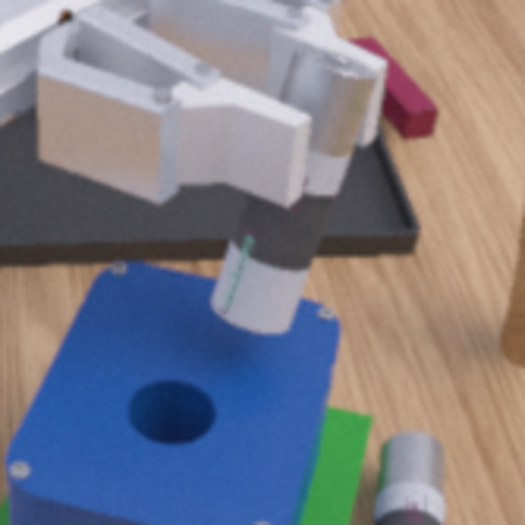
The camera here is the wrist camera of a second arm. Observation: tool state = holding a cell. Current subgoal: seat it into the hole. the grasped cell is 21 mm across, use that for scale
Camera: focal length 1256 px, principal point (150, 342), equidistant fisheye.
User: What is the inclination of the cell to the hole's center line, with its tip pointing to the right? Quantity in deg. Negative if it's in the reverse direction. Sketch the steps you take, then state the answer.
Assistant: Tip at (250, 314)
50 mm back along its center line: (311, 136)
If it were straight, that would be at (268, 154)
The difference has a component of 43.7 px to the right
At about 4.2 px/mm, that's 43.7 / 4.2 = 10.4 mm
Its top leans asin(10.4 / 50) = 12° that way, so its tip points to the left
Answer: -12
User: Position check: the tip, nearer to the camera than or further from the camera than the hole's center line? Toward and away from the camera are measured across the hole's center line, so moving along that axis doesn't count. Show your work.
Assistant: Tip at (250, 314), hole at (171, 411)
Gap along the axis ≈ 12.9 mm
Pushed straight in, it lands at (246, 350)
Its miss has a component of 68.3 px further from the camera
Scale that way ≈ 2.74 px/mm
Offset = 68.3 / 2.74 = 24.9 mm
Answer: further
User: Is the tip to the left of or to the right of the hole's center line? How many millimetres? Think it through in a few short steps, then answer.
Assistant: Tip at (250, 314), hole at (171, 411)
Gap along the axis ≈ 12.9 mm
Pushed straight in, it lands at (246, 350)
Its miss has a component of 68.2 px to the right
Scale that way ≈ 3.88 px/mm
Offset = 68.2 / 3.88 = 17.6 mm
Answer: right, 17.6 mm
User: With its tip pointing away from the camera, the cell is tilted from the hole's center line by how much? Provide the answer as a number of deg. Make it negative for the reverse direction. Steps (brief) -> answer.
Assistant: If it were straight, the cell would be seen about 48° from end-on
It's seen about 66° from end-on
Its top leans 66 - 48 = 18° further from the camera, so its tip points nearer to the camera
Answer: -18
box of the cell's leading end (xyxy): [211, 294, 288, 334]
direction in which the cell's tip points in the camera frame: [-0.27, 0.86, 0.44]
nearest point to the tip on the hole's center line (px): (174, 375)
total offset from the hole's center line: 30.5 mm
